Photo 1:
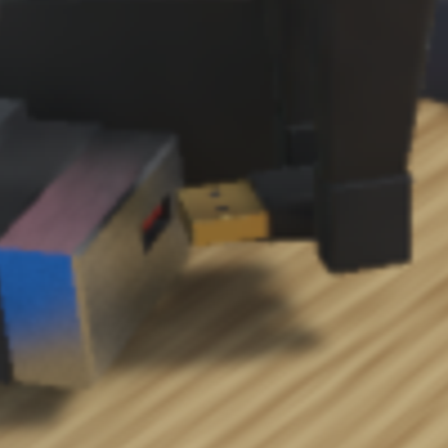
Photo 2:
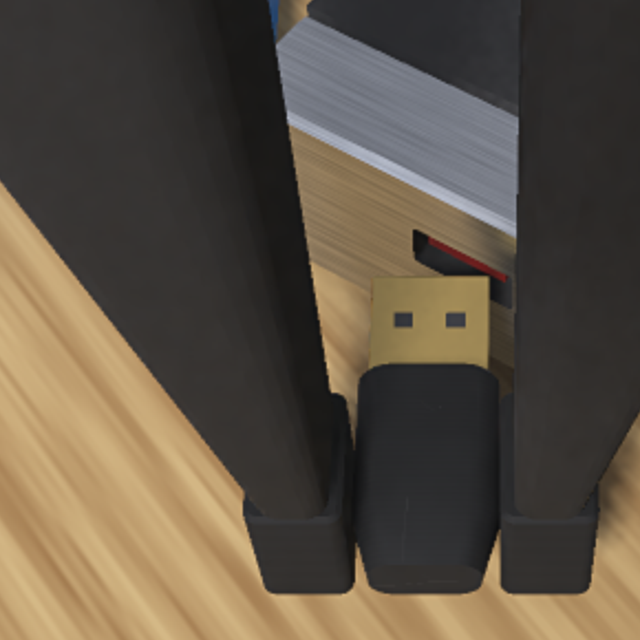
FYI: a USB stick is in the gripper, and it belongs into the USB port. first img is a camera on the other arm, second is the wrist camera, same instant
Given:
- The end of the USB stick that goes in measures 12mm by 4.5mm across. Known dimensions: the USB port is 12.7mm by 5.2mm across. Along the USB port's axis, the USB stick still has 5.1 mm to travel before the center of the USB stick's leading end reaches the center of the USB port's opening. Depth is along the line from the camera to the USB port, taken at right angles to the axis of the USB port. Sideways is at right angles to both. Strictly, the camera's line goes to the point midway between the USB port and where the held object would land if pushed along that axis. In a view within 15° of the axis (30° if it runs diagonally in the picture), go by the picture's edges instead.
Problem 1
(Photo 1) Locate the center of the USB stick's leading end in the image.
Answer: x=184, y=218

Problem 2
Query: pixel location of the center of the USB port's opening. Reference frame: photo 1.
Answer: x=156, y=224

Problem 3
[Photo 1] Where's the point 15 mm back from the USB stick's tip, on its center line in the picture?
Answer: x=275, y=206

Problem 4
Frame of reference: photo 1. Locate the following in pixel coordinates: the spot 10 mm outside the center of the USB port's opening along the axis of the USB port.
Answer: x=215, y=229

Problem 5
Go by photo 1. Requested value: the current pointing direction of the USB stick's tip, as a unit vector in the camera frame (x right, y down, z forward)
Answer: [-0.95, 0.12, -0.28]

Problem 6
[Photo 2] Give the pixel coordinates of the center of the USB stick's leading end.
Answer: x=431, y=288

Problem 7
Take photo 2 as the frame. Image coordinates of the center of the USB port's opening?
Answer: x=462, y=269

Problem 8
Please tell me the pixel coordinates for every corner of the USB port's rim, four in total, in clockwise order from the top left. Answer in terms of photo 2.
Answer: x=412, y=227, x=513, y=278, x=512, y=311, x=413, y=260

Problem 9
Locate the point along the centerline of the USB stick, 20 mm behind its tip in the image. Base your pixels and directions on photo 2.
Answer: x=427, y=453

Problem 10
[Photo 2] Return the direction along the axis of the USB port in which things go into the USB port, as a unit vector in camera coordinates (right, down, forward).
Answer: [0.54, -0.72, 0.43]

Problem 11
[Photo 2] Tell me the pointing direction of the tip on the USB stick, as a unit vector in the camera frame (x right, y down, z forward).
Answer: [0.00, -0.89, 0.46]

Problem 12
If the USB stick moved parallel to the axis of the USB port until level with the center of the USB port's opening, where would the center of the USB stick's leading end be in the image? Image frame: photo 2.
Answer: x=458, y=256

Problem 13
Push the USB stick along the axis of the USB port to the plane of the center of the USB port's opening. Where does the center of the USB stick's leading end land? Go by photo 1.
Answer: x=154, y=216

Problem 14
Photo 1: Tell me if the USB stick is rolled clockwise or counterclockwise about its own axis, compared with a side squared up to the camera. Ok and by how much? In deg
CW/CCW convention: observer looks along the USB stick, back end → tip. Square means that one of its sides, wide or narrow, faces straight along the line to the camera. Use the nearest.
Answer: Hard to tell from this view: probably between 24.0° counterclockwise and 52.0° counterclockwise. A closer look or another angle would help.

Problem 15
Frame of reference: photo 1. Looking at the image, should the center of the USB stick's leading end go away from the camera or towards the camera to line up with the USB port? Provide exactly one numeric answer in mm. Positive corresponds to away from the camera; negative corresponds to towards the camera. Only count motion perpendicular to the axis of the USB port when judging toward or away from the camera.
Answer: +1

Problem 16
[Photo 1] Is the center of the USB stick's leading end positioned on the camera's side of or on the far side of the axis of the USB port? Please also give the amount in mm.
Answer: 1 mm to the camera's side

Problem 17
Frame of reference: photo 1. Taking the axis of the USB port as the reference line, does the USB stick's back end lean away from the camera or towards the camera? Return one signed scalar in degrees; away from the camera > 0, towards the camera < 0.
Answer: +30.8

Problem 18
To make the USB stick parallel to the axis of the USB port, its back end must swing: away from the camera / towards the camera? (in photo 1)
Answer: Towards

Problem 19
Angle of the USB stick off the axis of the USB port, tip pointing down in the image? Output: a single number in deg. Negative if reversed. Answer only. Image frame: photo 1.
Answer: +12.4

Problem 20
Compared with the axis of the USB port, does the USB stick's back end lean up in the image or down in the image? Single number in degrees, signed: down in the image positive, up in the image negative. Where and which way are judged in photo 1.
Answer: -12.4
